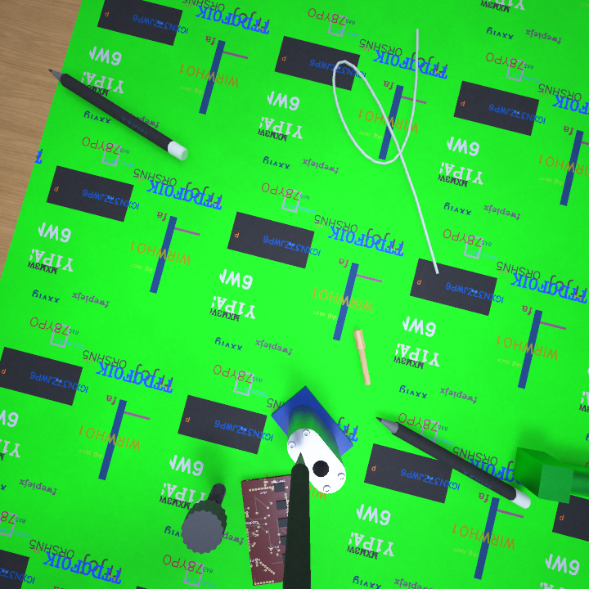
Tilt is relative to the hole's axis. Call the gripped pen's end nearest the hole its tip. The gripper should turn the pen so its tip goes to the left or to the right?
So the tip goes to the left.
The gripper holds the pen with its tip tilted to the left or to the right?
The tip is tilted to the right.
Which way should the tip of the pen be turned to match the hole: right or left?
Left
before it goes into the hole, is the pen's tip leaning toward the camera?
yes
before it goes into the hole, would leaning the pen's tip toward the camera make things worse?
yes
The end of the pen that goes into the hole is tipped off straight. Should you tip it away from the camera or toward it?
away
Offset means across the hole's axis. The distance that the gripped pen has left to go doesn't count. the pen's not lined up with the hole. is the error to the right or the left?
to the left
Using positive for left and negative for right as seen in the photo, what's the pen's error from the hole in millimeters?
+12.0 mm
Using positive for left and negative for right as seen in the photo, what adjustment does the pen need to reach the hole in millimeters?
-12.0 mm
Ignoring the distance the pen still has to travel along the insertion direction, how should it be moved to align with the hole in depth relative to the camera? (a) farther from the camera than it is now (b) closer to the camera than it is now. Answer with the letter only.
a
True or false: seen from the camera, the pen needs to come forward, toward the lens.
False
